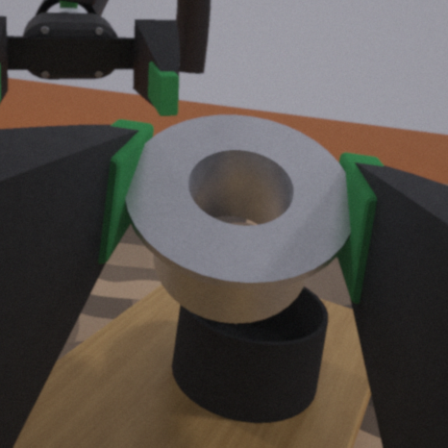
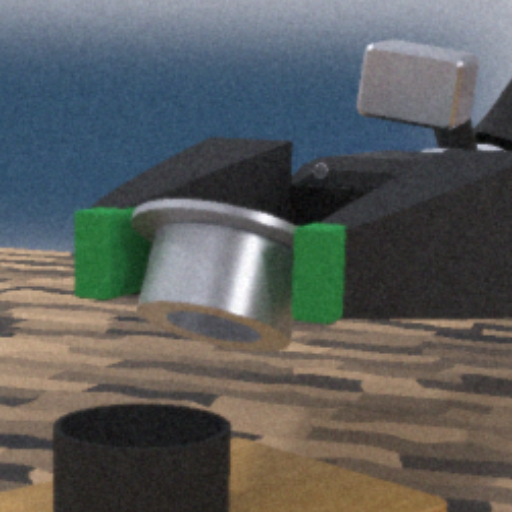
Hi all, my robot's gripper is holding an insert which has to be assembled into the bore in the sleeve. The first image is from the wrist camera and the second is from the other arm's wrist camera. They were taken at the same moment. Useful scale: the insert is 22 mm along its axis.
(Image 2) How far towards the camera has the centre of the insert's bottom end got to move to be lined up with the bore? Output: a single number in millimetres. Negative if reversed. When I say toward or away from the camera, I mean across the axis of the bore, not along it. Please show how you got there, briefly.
Image 2: leading end at (213, 327), bore at (142, 424)
Image 1: leading end at (231, 252), bore at (254, 301)
Let g be the gap along the axis, d the offset away from image 2's camera, and s the offset to the right in image 2
s ≈ 15.8 mm
In image 2 it looks 22.7 mm out along the axis: 0.97 g + 0.26 d - 0.01 s = 22.7
In image 1 it looks 9.6 mm out along the axis: 0.89 g - 0.39 d - 0.24 s = 9.6
Solving: g = 20.3 mm, d = 12.1 mm
So: +12.1
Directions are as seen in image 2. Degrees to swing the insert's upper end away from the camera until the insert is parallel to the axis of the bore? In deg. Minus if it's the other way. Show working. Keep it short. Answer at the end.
If it were straight, the insert would be seen about 79° from end-on
It's seen about 103° from end-on
Its upper end leans 103 - 79 = 24° away from the camera, so its leading end points towards the camera
So: -24
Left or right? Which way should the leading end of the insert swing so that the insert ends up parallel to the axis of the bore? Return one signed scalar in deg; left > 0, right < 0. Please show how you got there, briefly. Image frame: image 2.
Leading end at (213, 327)
20 mm back along its center line: (232, 247)
If it were straight, that would be at (215, 241)
The difference has a component of 18.5 px right
At about 4.3 px/mm, that's 18.5 / 4.3 = 4.3 mm
Its upper end leans asin(4.3 / 20) = 12° that way, so its leading end points left
So: -12
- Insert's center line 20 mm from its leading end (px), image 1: (240, 191)
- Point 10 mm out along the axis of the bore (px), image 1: (260, 266)
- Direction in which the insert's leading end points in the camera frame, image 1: [-0.10, 0.83, 0.54]
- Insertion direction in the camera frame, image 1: [-0.14, 0.98, 0.11]
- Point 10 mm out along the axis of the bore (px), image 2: (143, 381)
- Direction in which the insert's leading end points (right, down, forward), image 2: [-0.21, 0.95, -0.25]
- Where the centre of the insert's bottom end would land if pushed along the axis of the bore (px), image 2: (211, 411)
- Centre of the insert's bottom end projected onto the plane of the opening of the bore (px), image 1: (219, 333)
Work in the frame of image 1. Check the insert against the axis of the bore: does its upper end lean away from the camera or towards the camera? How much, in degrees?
Towards, 27°
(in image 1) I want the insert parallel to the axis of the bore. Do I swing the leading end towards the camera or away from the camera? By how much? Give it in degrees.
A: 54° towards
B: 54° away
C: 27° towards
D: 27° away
C
